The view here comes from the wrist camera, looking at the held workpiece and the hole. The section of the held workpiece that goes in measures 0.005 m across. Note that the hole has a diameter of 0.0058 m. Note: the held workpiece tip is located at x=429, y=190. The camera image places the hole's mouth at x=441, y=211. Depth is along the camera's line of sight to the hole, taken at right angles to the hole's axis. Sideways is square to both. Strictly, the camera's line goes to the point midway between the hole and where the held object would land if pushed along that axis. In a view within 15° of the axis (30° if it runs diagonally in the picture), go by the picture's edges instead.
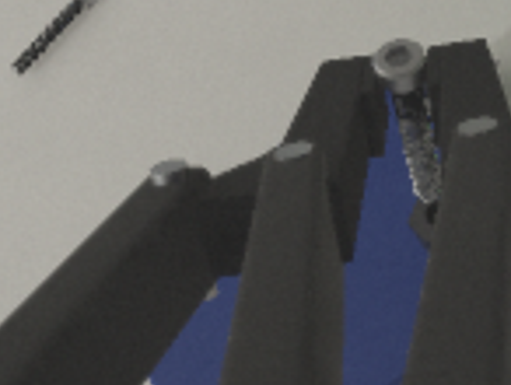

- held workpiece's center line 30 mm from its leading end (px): x=402, y=73
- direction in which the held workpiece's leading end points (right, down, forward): [0.20, 0.63, 0.75]
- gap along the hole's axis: 6.6 mm
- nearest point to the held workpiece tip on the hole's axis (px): x=428, y=189
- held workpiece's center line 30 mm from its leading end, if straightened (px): x=359, y=74
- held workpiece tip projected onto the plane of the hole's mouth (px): x=442, y=211

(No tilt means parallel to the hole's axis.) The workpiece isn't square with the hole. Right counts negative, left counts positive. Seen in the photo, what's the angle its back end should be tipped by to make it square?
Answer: 11°

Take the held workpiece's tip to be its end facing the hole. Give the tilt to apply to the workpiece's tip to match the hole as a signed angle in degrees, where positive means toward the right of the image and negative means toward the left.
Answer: +11°

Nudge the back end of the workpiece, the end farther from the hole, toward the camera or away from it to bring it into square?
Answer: Away from it
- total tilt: 13 deg
